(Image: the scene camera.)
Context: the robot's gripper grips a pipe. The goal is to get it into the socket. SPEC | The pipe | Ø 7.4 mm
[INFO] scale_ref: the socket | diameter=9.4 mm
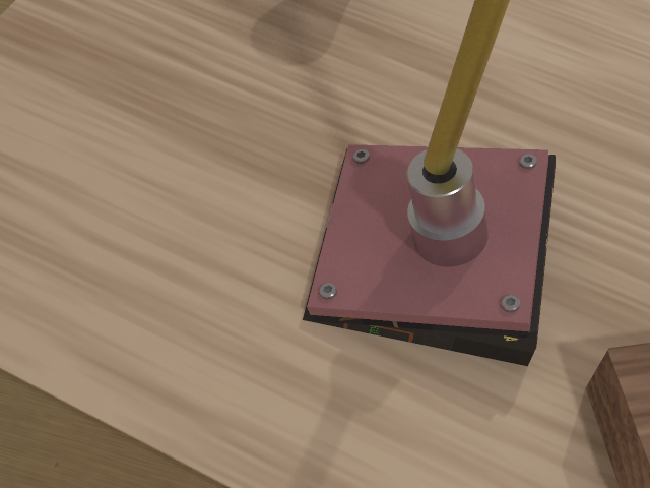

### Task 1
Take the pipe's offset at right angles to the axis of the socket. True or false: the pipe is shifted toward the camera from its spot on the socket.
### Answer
False
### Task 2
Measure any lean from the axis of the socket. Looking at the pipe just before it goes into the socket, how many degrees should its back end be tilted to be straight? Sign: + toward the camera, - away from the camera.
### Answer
-3°
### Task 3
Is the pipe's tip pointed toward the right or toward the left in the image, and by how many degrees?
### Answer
Toward the left, 18°
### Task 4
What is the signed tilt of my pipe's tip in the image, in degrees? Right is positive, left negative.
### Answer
-18°
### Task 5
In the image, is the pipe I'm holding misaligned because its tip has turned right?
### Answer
No
